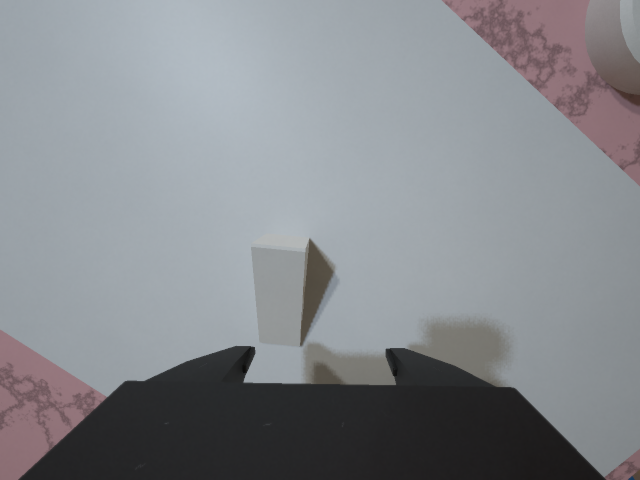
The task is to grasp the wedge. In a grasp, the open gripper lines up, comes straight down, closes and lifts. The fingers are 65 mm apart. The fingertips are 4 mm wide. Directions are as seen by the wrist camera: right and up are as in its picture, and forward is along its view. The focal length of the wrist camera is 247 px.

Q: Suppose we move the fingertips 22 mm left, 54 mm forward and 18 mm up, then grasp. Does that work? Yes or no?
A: Yes

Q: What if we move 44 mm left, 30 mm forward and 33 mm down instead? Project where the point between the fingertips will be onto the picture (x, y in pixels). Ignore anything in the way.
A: (249, 381)

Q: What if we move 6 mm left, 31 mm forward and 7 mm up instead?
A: (311, 317)
